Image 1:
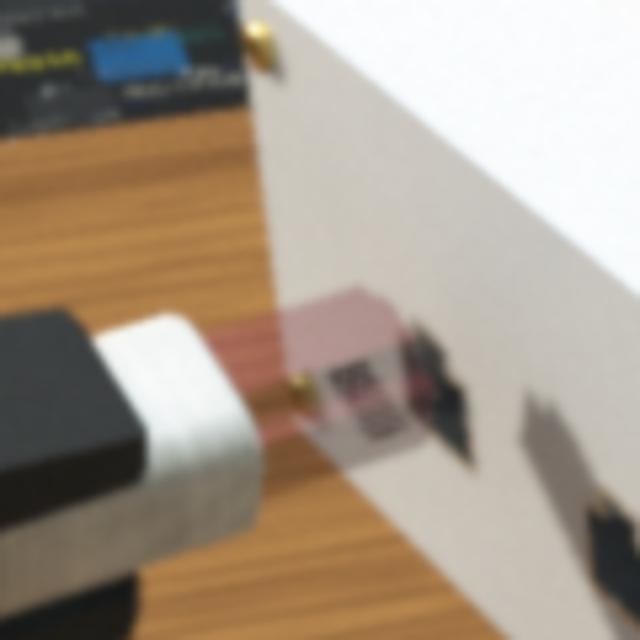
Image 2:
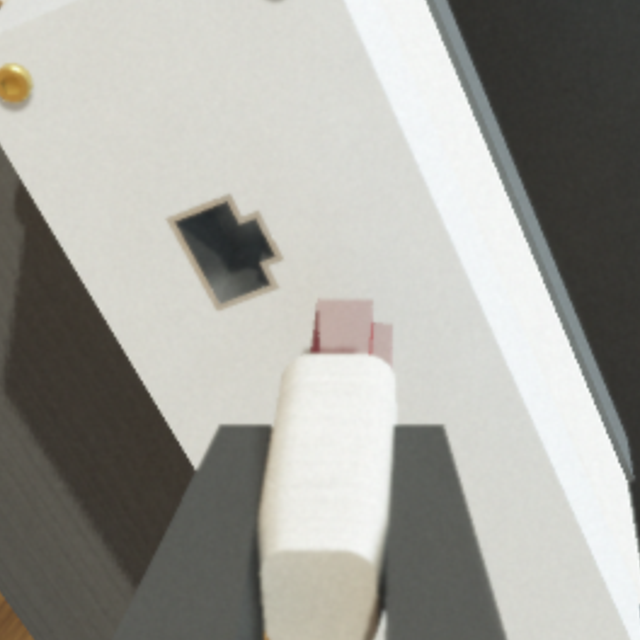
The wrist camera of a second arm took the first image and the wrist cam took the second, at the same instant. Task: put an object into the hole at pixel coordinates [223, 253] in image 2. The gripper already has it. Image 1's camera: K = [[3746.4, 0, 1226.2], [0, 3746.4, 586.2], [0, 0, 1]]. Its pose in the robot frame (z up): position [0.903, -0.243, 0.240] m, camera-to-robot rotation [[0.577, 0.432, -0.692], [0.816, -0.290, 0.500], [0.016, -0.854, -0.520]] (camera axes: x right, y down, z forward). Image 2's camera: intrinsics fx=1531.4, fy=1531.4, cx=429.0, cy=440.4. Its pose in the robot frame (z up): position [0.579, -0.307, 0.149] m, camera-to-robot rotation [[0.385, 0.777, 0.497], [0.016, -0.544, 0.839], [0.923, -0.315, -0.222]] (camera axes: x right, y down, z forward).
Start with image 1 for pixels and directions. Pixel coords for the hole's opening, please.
(436, 400)
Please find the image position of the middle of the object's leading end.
(397, 363)
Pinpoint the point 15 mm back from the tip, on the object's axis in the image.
(217, 421)
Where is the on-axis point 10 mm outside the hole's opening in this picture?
(323, 433)
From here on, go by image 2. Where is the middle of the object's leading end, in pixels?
(347, 339)
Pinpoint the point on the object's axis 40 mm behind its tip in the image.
(325, 553)
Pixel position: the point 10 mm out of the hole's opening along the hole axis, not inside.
(212, 291)
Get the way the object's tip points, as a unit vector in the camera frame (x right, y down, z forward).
[0.01, -0.59, 0.81]
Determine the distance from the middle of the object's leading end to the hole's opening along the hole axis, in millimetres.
8.1 mm
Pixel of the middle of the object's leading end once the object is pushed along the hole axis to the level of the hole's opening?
(351, 307)
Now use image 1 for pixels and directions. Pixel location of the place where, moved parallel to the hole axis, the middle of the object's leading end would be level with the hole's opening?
(493, 336)
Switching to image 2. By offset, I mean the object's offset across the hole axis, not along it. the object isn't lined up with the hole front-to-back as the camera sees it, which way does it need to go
forward, toward the camera
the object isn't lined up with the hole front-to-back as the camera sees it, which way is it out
back, away from the camera
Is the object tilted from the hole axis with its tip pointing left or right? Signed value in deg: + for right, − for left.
-1
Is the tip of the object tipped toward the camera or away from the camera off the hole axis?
toward
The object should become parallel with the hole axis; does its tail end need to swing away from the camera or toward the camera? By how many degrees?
toward, 3°
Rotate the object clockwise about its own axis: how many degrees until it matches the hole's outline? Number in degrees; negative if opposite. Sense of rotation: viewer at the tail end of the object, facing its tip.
-23
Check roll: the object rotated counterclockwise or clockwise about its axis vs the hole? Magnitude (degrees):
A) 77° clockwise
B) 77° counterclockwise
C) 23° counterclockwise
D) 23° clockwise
D
